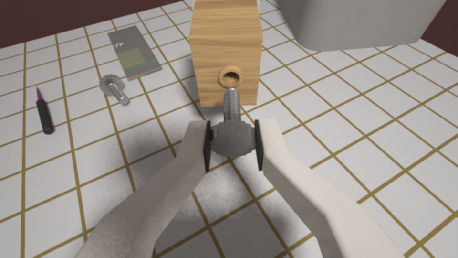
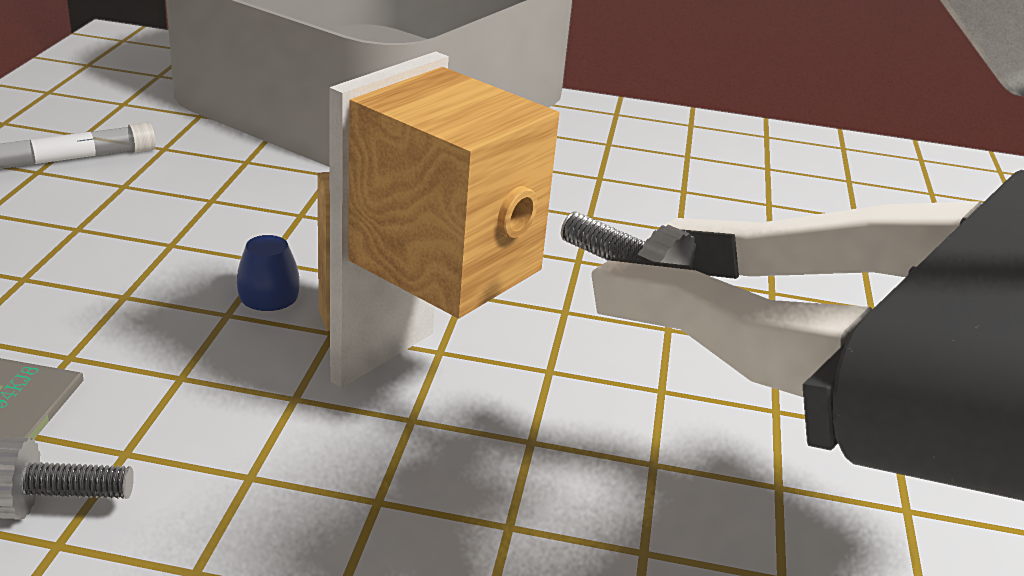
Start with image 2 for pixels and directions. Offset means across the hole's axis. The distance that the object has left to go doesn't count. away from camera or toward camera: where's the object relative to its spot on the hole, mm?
toward camera, 1.8 mm
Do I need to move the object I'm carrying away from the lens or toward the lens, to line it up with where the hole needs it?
I need to move it away from the lens.
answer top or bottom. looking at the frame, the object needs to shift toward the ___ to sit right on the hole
bottom
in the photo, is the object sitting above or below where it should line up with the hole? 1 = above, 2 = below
1
